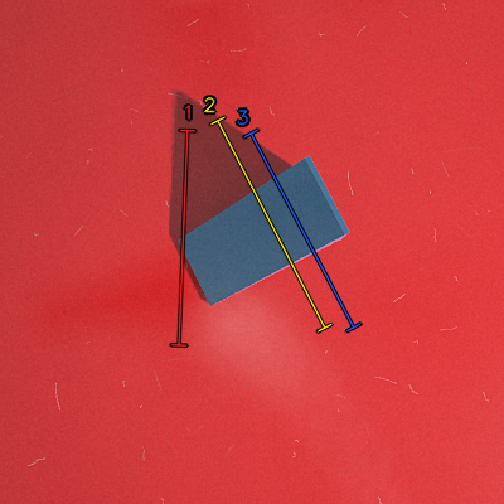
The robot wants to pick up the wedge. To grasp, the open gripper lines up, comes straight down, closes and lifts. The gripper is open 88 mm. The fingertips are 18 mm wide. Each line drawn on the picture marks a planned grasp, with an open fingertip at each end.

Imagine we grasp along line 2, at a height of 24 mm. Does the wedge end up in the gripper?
Yes.
